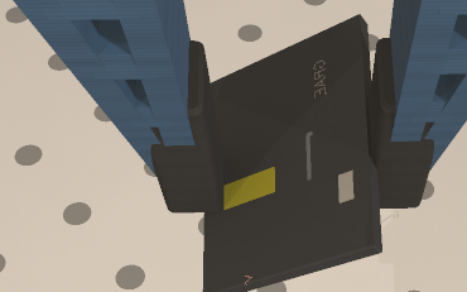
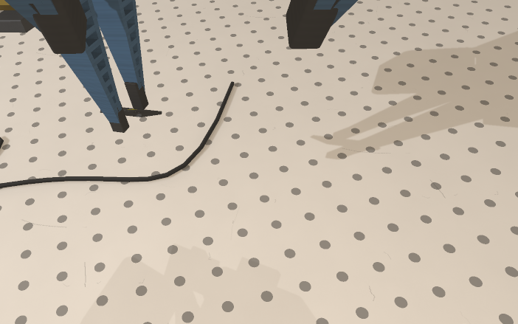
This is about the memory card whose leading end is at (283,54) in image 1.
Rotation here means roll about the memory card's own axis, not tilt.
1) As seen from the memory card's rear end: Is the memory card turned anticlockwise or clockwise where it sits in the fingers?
Anticlockwise
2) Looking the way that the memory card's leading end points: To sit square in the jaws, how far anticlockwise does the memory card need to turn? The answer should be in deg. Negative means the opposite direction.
-32
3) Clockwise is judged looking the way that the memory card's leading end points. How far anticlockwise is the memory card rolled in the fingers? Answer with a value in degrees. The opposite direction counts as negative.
32
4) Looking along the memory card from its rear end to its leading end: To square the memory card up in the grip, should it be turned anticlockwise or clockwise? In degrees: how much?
Clockwise, 32°
